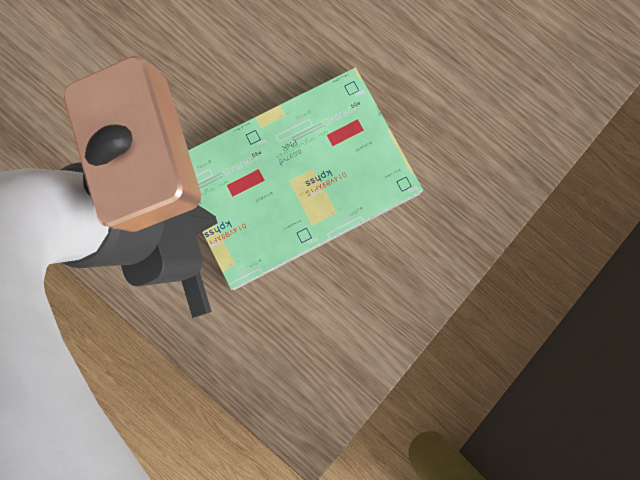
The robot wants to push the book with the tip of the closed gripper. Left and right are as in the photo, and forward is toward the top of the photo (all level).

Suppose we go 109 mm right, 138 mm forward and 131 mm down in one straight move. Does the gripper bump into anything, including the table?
Yes
